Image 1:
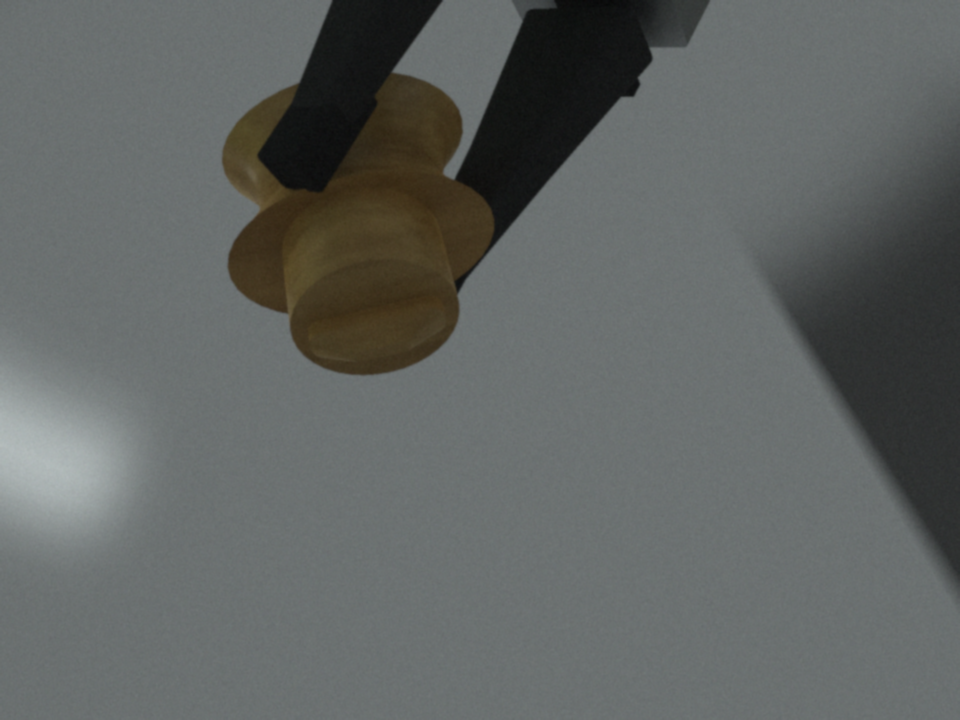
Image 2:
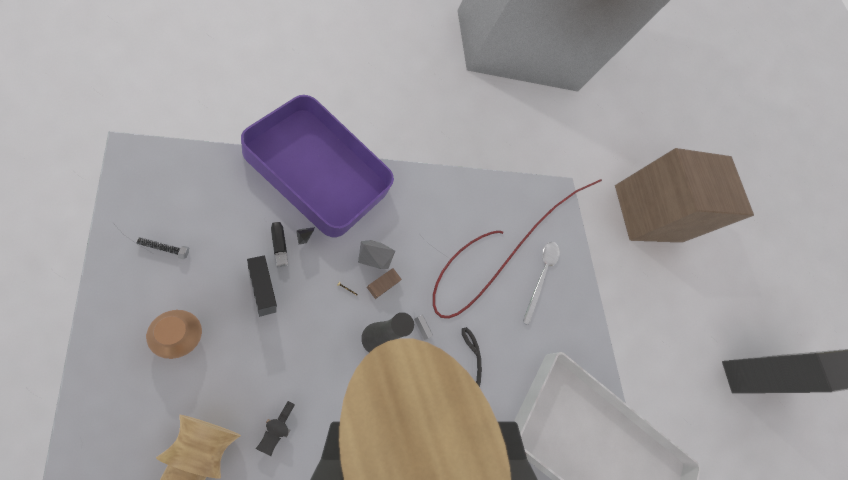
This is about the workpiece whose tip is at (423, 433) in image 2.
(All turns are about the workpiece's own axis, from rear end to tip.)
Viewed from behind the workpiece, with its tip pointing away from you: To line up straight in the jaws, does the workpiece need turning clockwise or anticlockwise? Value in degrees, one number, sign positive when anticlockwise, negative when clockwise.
-20
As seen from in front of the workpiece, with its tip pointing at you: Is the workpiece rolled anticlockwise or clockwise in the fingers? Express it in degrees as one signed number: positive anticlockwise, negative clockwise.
-20
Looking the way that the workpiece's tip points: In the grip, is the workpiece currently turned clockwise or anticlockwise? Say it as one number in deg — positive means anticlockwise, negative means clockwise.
20
